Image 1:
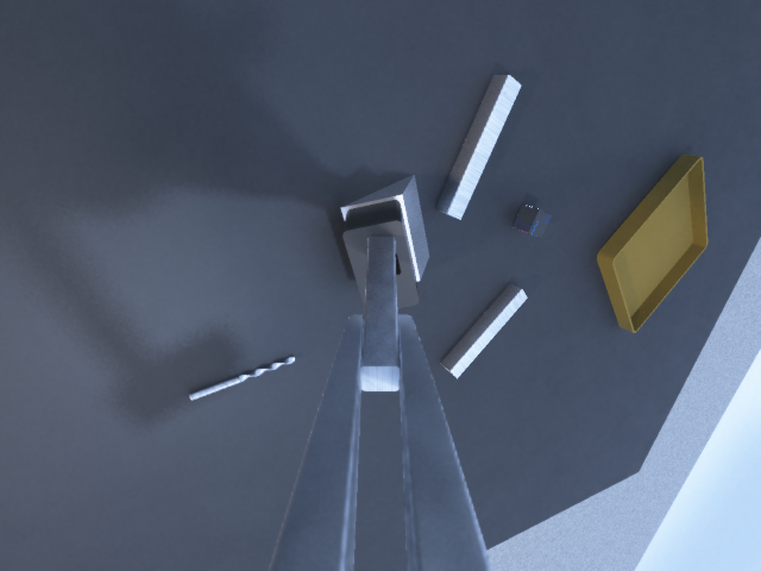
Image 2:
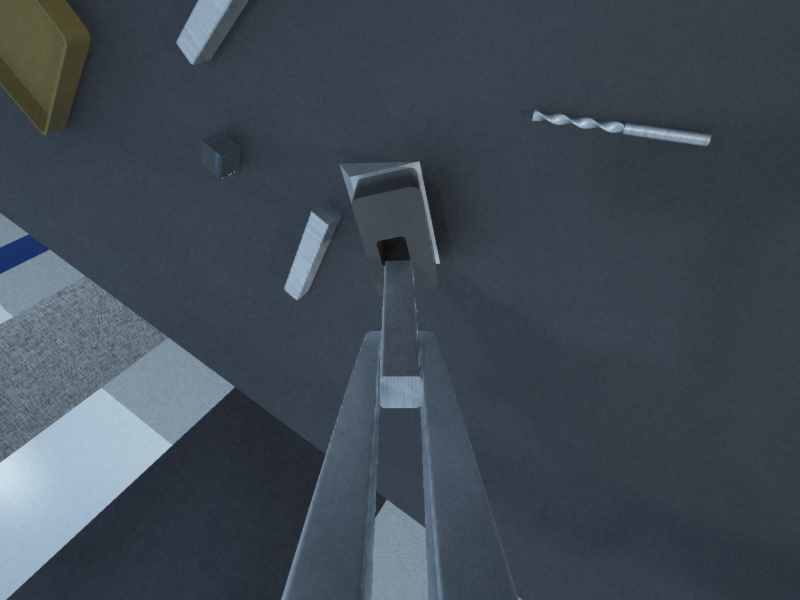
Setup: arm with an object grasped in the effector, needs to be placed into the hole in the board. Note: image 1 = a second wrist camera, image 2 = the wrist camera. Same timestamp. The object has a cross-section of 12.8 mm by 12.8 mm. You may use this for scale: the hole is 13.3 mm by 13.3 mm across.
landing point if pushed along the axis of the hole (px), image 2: (398, 272)
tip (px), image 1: (381, 247)
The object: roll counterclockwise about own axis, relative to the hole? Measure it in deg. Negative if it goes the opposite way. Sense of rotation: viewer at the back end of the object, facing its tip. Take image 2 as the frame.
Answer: -13
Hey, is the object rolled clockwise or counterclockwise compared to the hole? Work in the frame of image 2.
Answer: clockwise
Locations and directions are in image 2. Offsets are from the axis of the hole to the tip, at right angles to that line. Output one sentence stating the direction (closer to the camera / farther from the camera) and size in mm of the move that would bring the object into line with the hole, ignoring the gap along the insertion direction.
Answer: Move it 11 mm closer to the camera.
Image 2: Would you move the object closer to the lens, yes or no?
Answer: Yes
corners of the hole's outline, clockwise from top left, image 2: (375, 241), (404, 235), (411, 261), (382, 266)
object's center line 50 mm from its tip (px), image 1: (380, 316)
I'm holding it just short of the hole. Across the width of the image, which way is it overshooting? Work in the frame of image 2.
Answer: To the right.
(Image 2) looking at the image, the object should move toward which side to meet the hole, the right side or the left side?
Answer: the left side
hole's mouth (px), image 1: (386, 265)
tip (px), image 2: (398, 273)
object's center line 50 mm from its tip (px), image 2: (399, 334)
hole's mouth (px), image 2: (393, 251)
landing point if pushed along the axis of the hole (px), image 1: (381, 246)
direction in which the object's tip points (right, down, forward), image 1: [0.01, -0.62, 0.79]
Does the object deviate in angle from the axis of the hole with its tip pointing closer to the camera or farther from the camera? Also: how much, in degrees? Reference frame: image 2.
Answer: farther, 4°
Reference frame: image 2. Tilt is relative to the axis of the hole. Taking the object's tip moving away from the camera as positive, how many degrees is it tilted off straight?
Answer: 4°
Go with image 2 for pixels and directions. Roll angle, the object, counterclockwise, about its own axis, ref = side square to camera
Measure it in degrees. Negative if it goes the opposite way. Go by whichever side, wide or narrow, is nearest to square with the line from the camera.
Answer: -1
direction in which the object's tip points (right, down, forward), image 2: [-0.01, -0.51, 0.86]
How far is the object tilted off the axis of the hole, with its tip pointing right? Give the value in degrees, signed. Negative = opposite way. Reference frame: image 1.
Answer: 1
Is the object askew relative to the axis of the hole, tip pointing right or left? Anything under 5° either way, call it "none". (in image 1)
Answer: none
